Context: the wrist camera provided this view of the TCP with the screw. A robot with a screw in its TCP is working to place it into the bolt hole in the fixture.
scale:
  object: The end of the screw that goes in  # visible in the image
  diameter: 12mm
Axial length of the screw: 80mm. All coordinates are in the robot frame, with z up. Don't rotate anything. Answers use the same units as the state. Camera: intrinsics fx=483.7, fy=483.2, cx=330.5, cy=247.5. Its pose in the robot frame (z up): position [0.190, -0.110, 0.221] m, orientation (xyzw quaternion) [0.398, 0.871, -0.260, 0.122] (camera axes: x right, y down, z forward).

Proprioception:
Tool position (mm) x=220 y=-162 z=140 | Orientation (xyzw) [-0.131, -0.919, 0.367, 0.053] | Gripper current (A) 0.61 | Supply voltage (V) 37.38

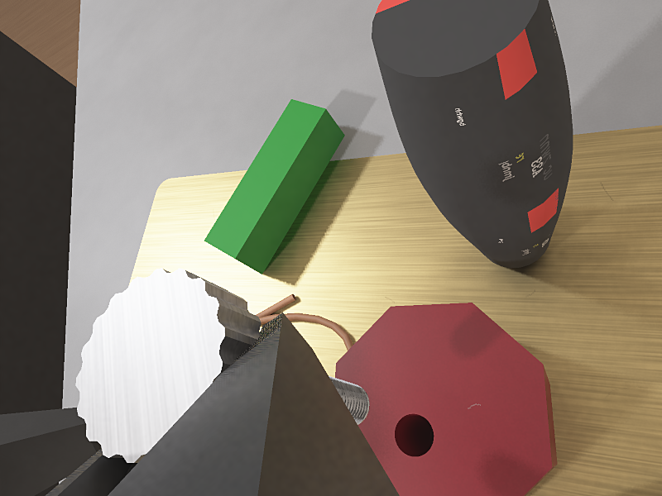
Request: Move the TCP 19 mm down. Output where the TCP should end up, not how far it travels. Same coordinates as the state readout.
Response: x=220 y=-162 z=121

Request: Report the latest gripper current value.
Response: 0.61 A

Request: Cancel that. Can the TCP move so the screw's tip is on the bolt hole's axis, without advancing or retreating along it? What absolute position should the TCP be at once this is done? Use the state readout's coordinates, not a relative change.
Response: x=219 y=-151 z=140
